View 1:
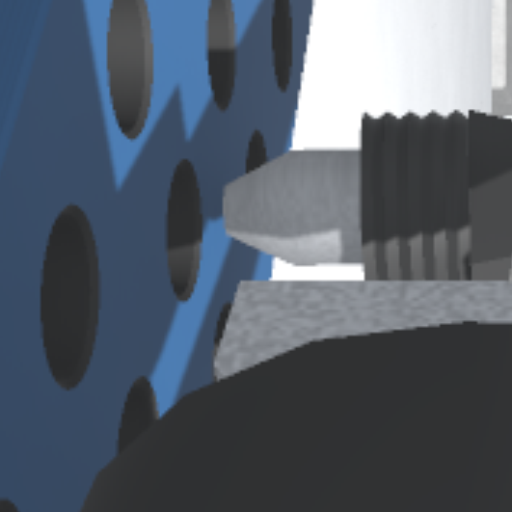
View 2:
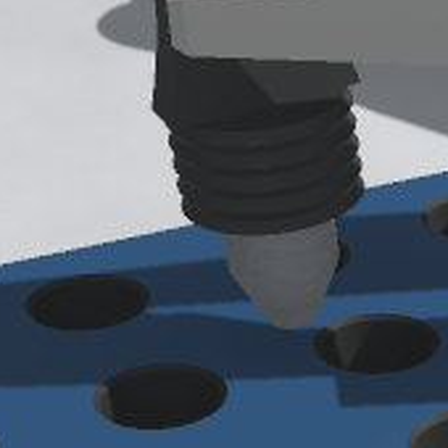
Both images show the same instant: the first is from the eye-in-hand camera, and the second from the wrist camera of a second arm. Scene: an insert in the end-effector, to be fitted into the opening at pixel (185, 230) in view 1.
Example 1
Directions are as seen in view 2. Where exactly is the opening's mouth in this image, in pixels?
[376, 342]
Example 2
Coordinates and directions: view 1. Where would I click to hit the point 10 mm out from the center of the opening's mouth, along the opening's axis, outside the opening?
[288, 231]
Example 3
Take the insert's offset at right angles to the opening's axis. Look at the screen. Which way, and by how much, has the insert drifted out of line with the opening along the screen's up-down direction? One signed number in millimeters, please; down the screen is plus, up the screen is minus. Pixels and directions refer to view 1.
-2 mm
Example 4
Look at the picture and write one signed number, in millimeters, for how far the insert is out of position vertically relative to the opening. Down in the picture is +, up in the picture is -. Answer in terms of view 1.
-2 mm
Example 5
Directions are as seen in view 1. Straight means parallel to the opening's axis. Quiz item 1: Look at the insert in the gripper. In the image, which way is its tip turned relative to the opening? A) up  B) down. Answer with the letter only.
B
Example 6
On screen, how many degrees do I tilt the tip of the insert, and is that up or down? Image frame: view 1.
1.9°, up
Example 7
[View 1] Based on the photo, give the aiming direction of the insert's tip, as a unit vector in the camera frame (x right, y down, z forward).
[-1.00, 0.03, -0.05]
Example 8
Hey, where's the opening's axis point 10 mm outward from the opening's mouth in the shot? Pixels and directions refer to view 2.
[371, 257]
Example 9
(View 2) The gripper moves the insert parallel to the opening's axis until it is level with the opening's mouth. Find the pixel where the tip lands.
[294, 334]
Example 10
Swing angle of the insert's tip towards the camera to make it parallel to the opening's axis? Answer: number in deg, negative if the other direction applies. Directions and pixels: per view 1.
-3.3
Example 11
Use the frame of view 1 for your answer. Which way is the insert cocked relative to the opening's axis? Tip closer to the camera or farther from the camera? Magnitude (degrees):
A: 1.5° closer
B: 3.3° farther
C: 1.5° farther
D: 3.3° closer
D
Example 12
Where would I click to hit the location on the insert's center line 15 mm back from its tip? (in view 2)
[272, 187]
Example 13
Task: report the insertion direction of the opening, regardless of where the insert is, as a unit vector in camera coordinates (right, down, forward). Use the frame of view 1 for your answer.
[-1.00, 0.00, 0.01]
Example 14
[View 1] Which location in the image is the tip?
[227, 209]
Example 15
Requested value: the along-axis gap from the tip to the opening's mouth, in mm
2
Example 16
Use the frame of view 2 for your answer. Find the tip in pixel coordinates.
[293, 317]
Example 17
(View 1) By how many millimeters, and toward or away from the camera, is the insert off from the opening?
9 mm away from the camera.
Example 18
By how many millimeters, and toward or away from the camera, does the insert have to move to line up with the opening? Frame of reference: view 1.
9 mm toward the camera.
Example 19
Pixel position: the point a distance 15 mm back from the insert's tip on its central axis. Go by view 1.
[374, 205]
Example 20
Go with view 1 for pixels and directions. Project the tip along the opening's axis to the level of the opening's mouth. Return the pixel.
[207, 209]
